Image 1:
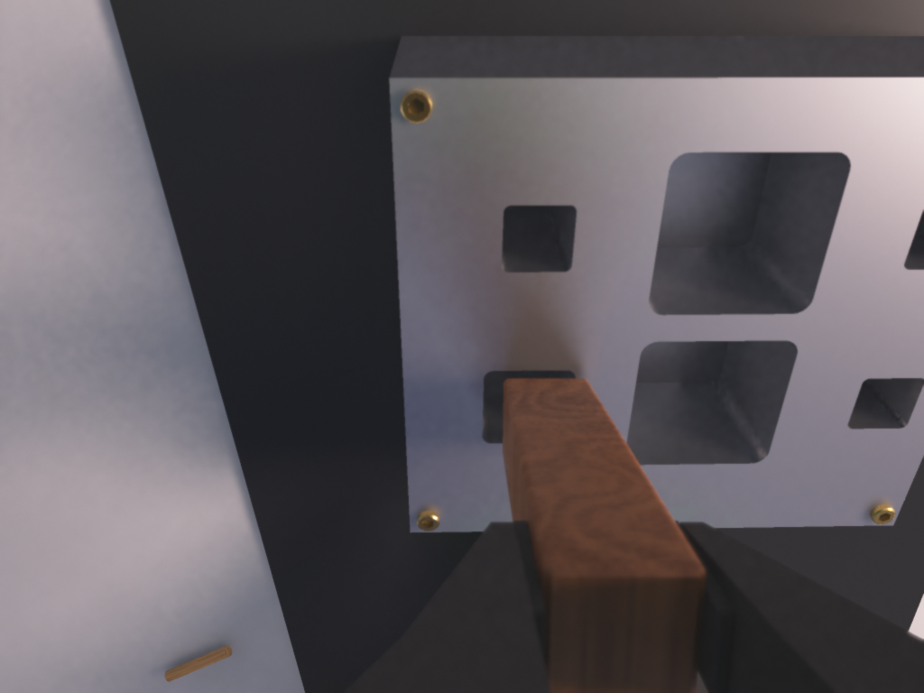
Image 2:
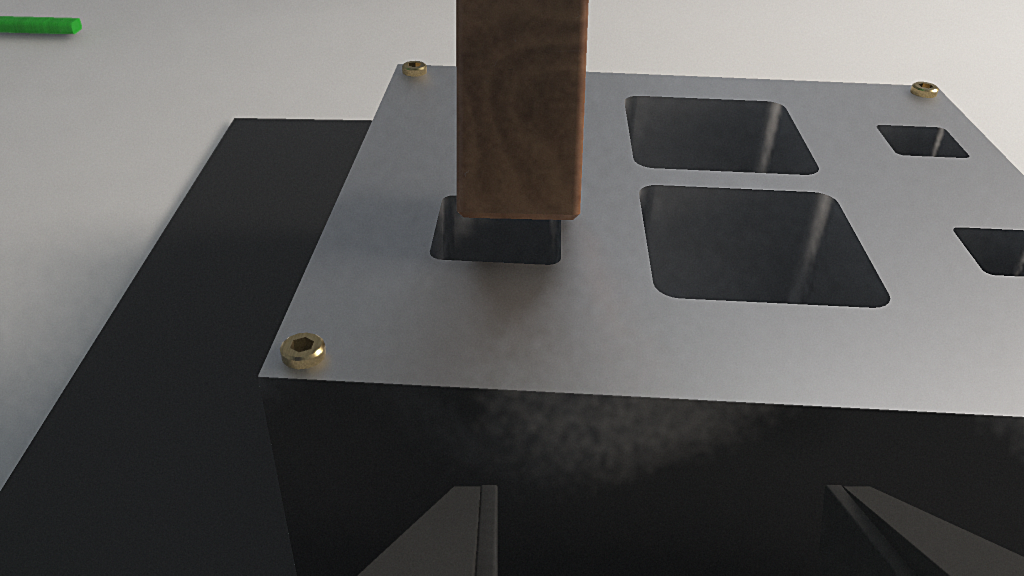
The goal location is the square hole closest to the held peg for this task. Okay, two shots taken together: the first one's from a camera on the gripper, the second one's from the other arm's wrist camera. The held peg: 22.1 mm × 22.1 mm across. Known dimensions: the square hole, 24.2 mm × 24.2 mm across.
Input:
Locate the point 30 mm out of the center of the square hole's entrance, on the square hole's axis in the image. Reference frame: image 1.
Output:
(540, 484)
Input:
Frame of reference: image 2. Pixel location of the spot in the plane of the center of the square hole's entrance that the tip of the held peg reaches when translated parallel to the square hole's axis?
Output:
(519, 228)
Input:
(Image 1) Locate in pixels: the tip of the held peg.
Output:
(544, 417)
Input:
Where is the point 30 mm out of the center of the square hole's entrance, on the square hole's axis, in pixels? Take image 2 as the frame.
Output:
(501, 78)
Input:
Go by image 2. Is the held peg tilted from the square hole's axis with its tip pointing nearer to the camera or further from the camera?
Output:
nearer
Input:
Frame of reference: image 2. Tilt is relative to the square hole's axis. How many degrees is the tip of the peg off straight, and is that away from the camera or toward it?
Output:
19°, toward the camera
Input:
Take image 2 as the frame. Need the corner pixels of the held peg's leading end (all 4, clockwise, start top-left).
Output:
(472, 197), (570, 199), (573, 220), (463, 217)
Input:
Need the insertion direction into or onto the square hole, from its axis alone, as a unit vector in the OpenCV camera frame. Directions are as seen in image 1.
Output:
[-0.02, -0.52, 0.85]
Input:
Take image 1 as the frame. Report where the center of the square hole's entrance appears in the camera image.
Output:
(527, 408)
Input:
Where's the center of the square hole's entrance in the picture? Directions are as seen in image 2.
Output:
(498, 227)
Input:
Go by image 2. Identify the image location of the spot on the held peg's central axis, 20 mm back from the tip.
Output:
(521, 100)
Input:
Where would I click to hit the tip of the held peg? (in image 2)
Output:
(519, 208)
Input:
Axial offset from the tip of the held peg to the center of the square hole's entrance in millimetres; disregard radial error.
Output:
4.5 mm
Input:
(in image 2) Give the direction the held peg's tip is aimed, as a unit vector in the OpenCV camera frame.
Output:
[-0.01, 0.96, 0.28]
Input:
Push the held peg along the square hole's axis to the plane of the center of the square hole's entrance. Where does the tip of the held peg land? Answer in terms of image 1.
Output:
(542, 407)
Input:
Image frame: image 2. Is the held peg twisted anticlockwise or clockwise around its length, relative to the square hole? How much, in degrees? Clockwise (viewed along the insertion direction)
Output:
0°
